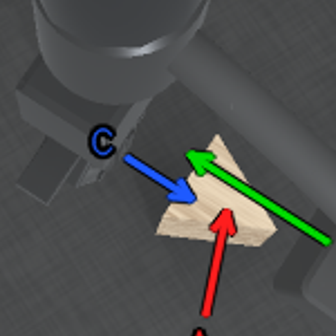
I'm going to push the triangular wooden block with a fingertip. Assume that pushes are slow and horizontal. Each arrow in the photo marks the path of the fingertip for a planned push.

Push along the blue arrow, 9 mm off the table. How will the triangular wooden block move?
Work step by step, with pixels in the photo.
The push goes from (127, 158) to (190, 198).
In the photo, it goes mostly right.
The center of mass is at (212, 203). Projected to the push's height, it's at (208, 209).
The push's line passes through the center of mass.
Pushing right, through the center of mass, slides it with almost no turn.
Answer: It slides along with almost no turn.
